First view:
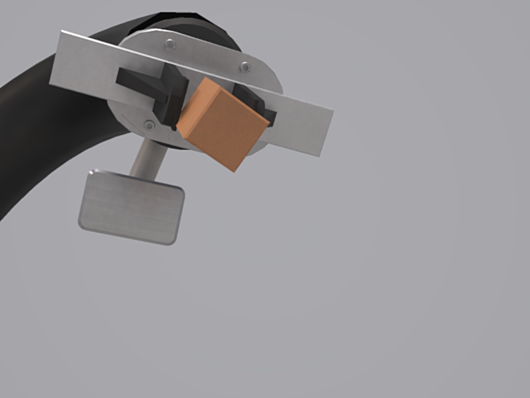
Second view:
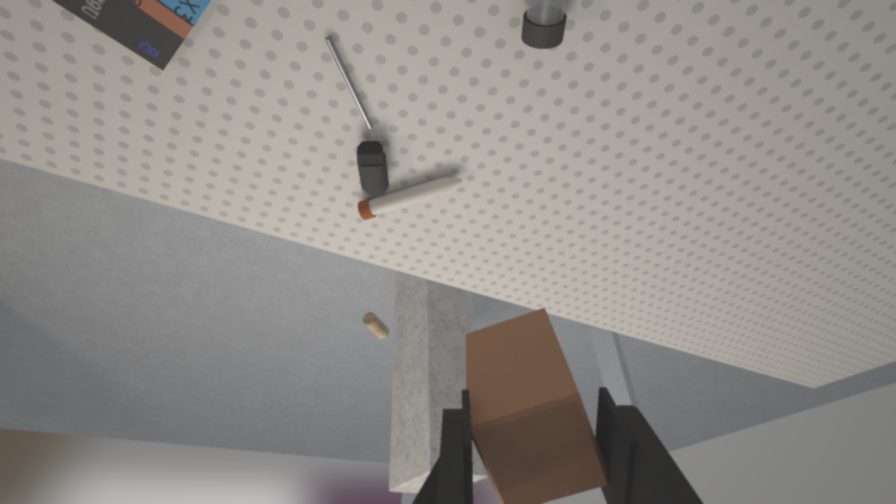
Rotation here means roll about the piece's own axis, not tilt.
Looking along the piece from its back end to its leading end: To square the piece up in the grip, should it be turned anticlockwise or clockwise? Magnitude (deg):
19.8 deg clockwise
